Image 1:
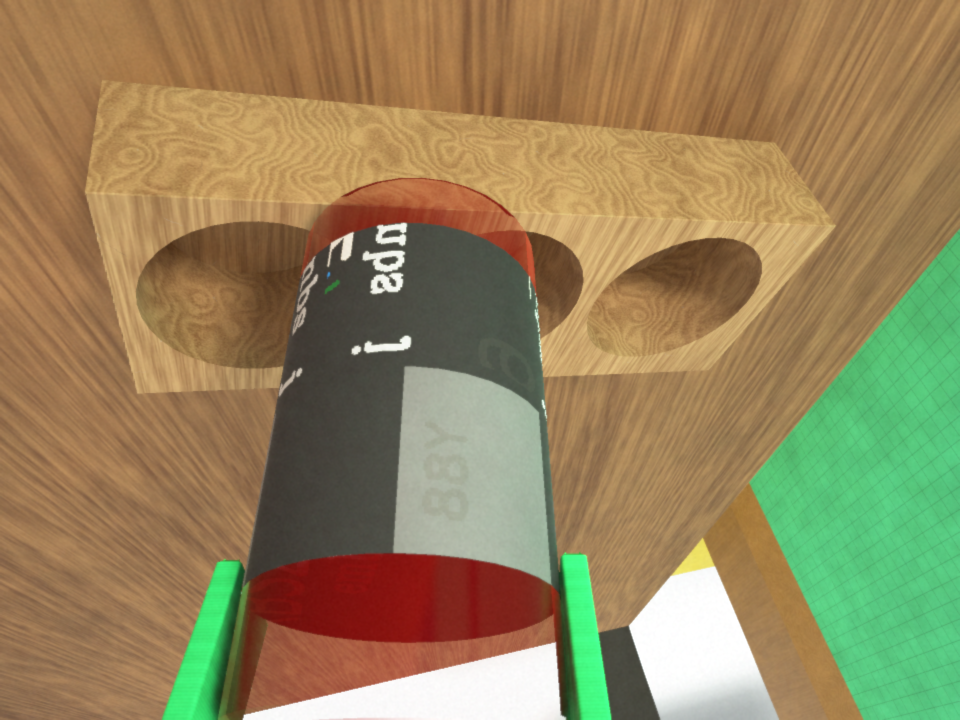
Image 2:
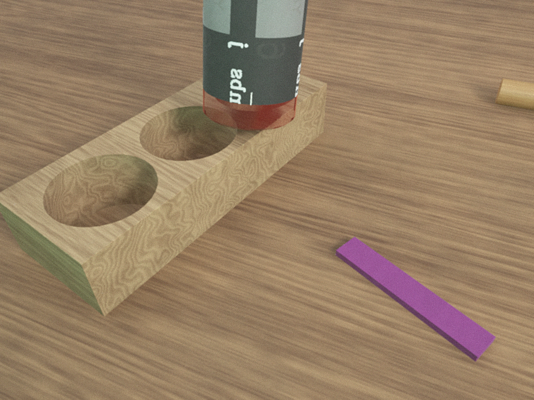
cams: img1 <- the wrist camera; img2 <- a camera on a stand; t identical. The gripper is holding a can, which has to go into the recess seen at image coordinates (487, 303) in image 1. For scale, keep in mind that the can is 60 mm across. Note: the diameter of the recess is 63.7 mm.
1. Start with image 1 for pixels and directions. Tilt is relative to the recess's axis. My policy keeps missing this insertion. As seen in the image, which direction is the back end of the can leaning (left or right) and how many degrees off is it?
Left, 12 degrees
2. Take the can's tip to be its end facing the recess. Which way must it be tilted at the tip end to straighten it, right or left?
left
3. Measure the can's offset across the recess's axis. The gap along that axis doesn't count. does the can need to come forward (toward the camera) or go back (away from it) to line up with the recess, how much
back, 37.1 mm
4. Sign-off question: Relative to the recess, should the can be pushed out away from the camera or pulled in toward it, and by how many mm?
Out away from the camera, 37.1 mm
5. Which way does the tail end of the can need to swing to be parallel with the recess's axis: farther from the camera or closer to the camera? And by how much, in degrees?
farther, 3 deg
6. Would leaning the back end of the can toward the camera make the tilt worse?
Yes
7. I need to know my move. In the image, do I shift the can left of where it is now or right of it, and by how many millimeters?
Right of it, 15.7 mm
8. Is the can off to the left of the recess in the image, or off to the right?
It's off to the left.
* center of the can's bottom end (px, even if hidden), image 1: [420, 262]
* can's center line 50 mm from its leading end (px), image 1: [412, 424]
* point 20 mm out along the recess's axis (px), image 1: [502, 353]
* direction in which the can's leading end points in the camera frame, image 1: [-0.01, -0.82, 0.57]
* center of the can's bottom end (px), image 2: [249, 113]
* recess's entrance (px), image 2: [188, 131]
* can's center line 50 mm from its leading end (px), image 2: [253, 33]
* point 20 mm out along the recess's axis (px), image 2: [184, 104]
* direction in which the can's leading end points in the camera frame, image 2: [-0.07, 0.85, 0.52]
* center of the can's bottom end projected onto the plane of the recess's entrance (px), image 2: [249, 125]
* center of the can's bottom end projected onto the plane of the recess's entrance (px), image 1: [415, 237]
